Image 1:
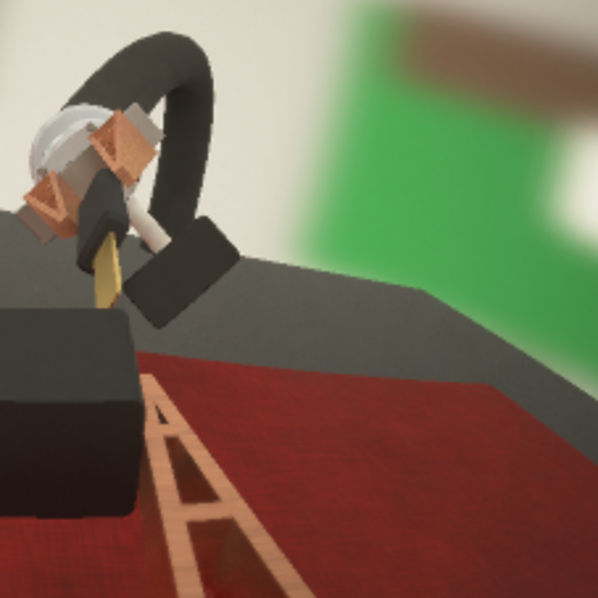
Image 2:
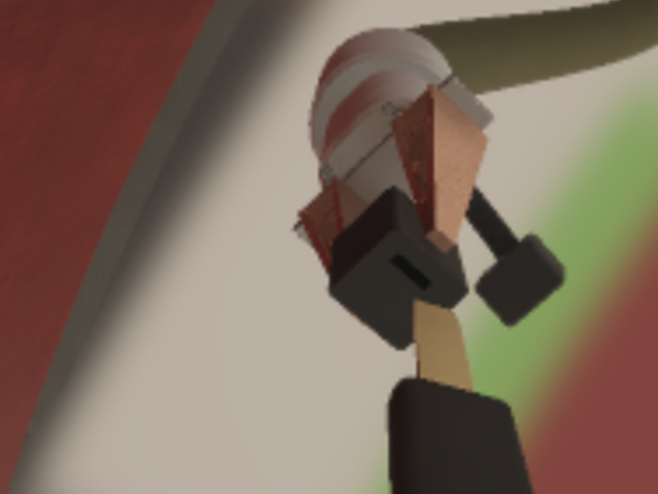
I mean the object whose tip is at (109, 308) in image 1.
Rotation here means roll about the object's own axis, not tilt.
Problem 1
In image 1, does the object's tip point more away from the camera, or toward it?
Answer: Toward

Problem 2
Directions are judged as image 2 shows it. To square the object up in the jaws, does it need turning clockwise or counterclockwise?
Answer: Counterclockwise

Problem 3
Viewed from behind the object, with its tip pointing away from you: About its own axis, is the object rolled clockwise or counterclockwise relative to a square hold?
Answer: Clockwise

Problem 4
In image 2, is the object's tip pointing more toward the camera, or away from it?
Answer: Away
